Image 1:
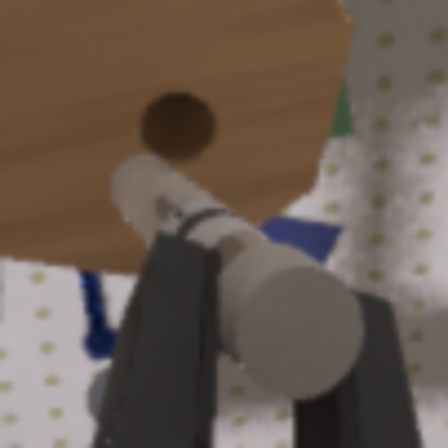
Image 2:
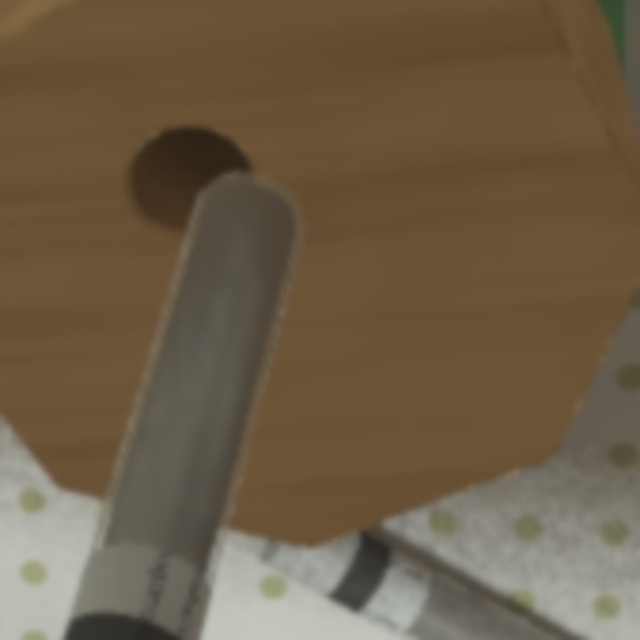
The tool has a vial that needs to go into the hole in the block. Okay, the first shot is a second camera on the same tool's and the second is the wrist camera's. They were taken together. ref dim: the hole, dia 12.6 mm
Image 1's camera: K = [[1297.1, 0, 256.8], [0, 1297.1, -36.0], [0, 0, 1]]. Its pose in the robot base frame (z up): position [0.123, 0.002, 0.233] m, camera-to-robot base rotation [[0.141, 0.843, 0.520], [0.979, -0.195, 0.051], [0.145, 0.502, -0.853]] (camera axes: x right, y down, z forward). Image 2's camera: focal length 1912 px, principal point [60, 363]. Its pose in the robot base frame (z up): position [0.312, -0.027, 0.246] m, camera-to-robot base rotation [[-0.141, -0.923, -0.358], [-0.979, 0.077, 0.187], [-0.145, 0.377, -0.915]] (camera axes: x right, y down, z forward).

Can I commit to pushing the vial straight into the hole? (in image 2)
Not yet. Tilt the vial's tail end 9° right and 16° toward the camera, pivoting on its leading end. Move the vial 0.0062 m left and 0.0048 m away from the camera. Then guide it straight in.
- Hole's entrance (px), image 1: [177, 128]
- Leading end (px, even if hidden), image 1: [142, 187]
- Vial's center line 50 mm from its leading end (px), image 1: [214, 253]
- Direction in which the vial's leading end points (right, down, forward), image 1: [-0.26, 0.00, 0.97]
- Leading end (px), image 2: [252, 207]
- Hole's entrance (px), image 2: [191, 184]
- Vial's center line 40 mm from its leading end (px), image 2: [155, 556]
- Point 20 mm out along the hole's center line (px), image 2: [180, 295]
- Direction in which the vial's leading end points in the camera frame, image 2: [0.26, -0.77, 0.58]
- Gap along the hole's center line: 0.0116 m
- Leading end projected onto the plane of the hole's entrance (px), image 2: [255, 146]
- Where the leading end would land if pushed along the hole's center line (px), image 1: [141, 156]
